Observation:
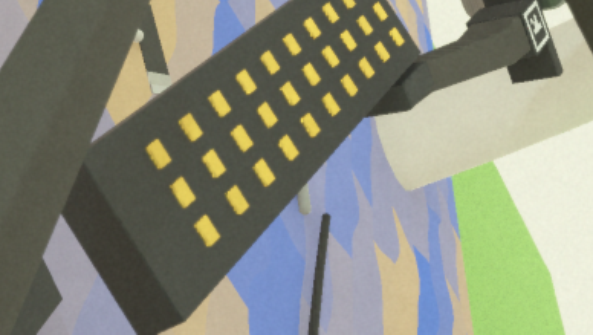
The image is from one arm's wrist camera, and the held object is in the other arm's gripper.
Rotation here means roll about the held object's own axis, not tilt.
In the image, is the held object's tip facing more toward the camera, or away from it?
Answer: Toward

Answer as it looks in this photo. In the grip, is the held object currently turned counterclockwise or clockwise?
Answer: Counterclockwise
